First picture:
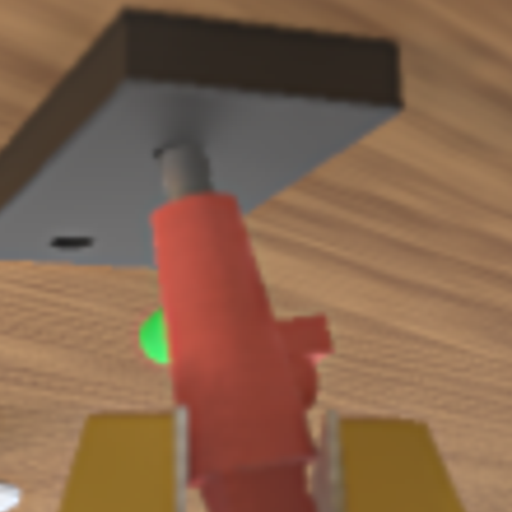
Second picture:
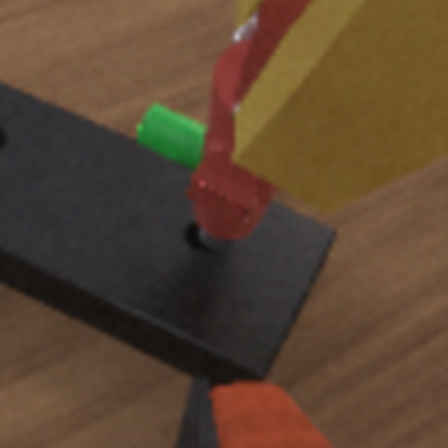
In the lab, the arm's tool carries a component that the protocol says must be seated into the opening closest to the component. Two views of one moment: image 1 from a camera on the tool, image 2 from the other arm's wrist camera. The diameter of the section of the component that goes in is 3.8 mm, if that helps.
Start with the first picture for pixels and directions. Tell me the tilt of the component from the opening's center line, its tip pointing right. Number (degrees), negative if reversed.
-9
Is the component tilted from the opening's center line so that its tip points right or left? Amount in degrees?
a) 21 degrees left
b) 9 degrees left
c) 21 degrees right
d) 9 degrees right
b
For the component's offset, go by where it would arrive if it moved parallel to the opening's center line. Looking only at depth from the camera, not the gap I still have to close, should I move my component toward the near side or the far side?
Toward the far side.
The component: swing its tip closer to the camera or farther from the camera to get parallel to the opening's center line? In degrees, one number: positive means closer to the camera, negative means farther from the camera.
1
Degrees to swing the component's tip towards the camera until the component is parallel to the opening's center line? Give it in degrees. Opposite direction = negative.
1
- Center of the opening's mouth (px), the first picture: [180, 153]
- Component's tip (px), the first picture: [181, 152]
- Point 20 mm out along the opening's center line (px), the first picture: [192, 405]
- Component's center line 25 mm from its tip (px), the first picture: [250, 468]
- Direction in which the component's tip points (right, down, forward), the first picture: [-0.19, -0.95, 0.24]
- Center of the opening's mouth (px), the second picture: [203, 236]
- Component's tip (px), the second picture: [217, 235]
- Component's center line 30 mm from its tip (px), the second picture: [283, 47]
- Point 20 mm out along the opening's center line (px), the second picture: [238, 94]
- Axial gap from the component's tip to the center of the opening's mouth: 0.4 mm
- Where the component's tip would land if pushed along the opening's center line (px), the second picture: [216, 238]
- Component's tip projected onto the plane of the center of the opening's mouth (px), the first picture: [181, 147]
